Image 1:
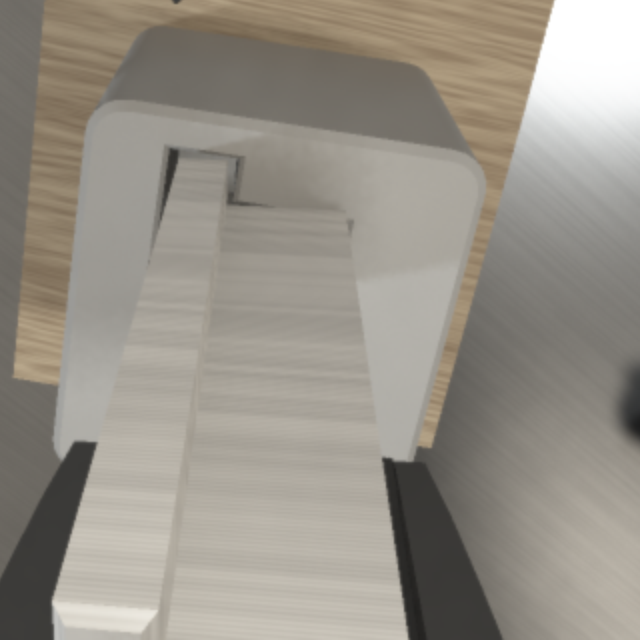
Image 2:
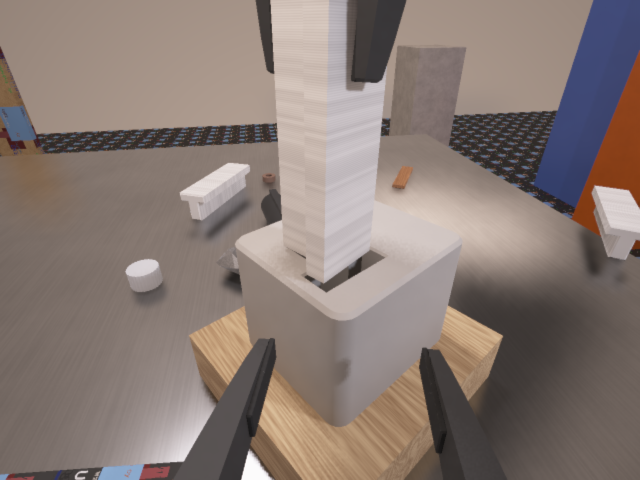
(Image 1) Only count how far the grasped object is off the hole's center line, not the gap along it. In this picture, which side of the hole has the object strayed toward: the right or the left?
It has strayed toward the right.
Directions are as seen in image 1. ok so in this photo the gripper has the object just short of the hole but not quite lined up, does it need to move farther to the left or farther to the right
farther to the left
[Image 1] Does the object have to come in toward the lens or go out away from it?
out
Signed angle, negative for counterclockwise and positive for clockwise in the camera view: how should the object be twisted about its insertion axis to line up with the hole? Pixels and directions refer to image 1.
7°
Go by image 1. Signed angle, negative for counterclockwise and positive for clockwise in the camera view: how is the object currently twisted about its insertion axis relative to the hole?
-7°
